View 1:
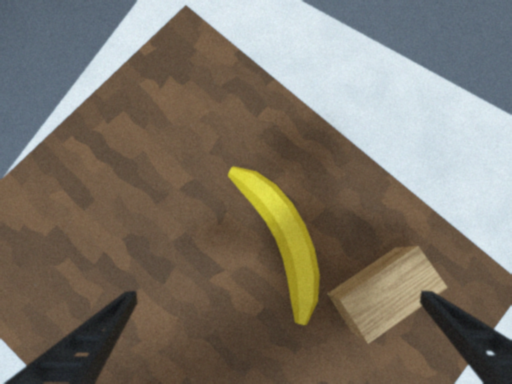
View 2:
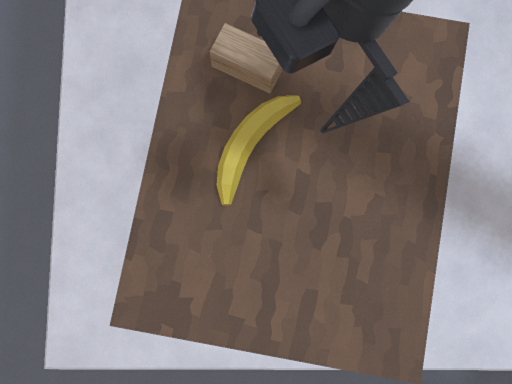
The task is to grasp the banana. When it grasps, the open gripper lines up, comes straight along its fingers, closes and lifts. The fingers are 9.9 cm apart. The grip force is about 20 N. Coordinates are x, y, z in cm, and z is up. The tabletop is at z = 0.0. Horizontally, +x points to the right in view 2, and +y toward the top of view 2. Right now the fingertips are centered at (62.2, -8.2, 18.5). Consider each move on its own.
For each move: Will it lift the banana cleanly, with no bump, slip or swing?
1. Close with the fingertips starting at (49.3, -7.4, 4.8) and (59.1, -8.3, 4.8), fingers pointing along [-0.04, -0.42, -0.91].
No
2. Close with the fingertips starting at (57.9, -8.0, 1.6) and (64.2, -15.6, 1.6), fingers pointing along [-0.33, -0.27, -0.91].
No
